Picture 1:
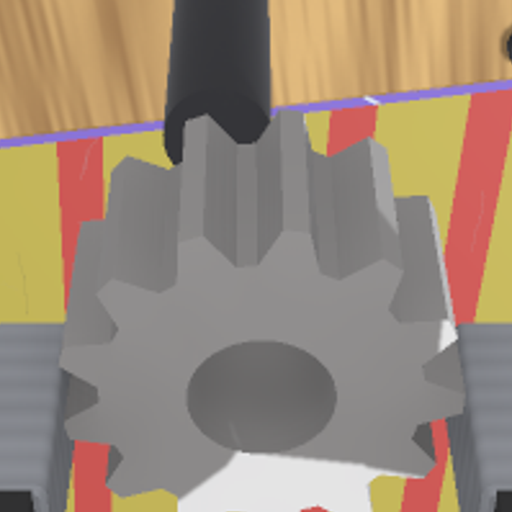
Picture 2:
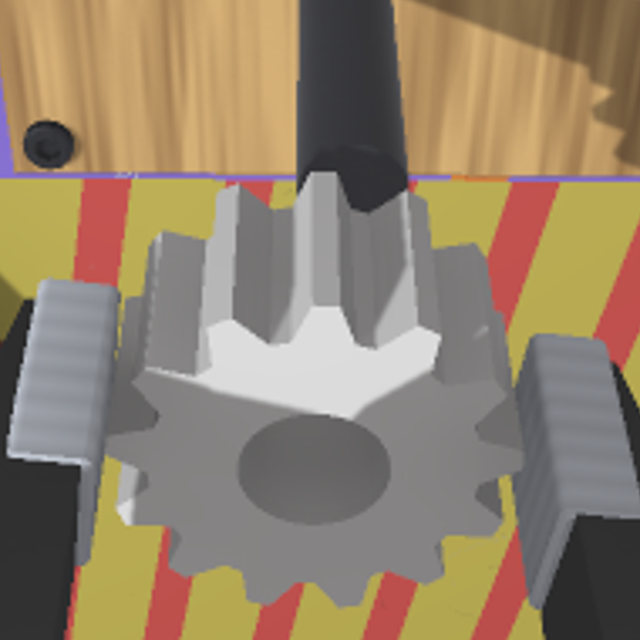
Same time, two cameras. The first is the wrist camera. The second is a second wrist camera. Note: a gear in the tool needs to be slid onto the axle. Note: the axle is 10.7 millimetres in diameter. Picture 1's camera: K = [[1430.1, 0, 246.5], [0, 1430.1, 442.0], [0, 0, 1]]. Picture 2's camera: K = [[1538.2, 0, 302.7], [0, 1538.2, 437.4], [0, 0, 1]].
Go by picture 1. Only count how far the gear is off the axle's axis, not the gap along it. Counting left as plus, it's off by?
-4 mm
